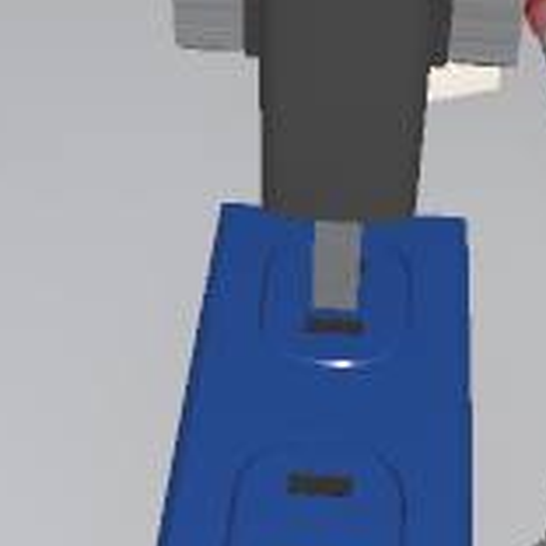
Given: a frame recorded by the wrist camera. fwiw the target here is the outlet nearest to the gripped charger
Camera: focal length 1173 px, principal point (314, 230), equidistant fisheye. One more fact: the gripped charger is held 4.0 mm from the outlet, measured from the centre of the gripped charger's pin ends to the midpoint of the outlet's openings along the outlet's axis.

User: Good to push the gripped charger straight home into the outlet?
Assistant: Yes. It's lined up and straight, so slide it straight in.
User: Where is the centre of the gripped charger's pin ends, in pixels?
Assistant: (337, 275)
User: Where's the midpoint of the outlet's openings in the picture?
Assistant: (336, 294)
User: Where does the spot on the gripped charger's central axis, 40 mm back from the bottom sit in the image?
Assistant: (346, 51)
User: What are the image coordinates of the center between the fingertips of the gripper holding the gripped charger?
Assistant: (348, 32)
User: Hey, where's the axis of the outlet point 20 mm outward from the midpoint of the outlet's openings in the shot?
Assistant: (340, 194)
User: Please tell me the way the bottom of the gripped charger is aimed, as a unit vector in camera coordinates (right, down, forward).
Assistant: [-0.02, 0.73, 0.68]
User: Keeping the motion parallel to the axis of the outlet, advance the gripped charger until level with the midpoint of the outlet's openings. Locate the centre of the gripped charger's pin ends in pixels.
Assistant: (336, 294)
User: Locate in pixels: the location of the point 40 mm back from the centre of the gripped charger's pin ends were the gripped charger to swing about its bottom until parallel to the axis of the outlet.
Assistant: (346, 51)
